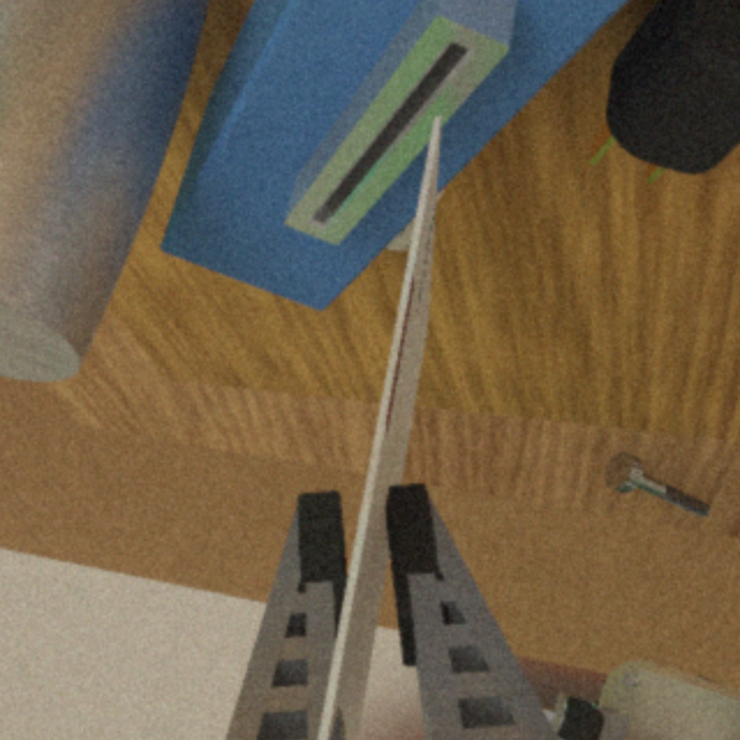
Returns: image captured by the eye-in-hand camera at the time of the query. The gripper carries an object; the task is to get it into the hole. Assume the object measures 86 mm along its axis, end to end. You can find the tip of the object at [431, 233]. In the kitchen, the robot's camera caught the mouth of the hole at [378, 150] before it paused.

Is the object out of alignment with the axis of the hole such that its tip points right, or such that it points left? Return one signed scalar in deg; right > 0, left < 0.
-1
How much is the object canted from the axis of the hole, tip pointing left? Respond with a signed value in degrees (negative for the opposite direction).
1
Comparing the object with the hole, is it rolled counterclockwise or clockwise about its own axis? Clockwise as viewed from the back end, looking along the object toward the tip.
Counterclockwise
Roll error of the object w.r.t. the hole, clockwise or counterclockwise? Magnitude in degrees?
Counterclockwise, 25 degrees
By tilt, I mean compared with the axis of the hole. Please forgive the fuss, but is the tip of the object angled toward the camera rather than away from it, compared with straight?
No
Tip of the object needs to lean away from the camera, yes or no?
No
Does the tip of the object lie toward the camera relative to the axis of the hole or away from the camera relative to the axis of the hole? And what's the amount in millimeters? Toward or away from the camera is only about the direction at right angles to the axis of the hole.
Away, 5.6 mm
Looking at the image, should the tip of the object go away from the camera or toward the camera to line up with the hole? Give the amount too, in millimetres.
Toward, 5.6 mm
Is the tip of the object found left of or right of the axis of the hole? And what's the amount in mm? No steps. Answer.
Right, 11.1 mm
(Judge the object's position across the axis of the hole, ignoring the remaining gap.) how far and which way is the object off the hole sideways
11.1 mm right
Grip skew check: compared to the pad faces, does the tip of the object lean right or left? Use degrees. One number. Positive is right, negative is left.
15
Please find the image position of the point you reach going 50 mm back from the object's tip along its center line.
[379, 523]
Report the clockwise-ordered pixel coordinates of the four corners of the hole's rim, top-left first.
[451, 45], [468, 53], [324, 227], [311, 222]
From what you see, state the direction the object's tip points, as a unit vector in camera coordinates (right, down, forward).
[0.21, -0.85, 0.48]
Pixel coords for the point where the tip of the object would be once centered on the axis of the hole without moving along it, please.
[366, 200]
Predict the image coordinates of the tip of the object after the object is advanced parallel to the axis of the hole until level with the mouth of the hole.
[441, 183]
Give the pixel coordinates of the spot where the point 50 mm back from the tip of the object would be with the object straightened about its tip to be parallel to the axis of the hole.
[368, 531]
